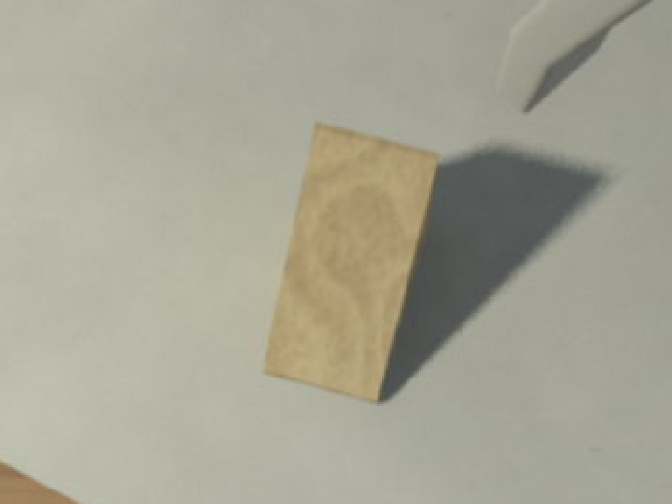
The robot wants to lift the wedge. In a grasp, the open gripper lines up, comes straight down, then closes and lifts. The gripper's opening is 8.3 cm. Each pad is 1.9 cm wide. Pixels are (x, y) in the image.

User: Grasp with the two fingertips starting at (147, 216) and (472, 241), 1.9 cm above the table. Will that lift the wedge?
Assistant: Yes
